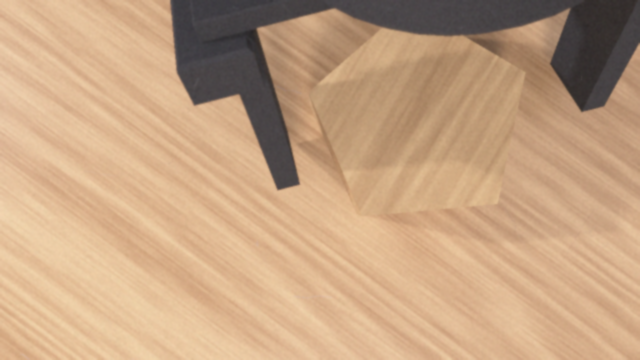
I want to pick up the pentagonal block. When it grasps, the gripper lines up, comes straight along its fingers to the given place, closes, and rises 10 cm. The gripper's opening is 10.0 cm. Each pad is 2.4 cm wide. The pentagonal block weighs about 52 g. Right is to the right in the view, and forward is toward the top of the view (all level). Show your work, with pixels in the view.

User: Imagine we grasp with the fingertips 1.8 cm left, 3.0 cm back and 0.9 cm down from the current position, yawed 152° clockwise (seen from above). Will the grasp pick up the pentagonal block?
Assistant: Open fingertips: [279, 297] and [473, 116]
Their height above the table: 0.1 cm
Way in: a finger hits the pentagonal block at [514, 117].
Answer: No.
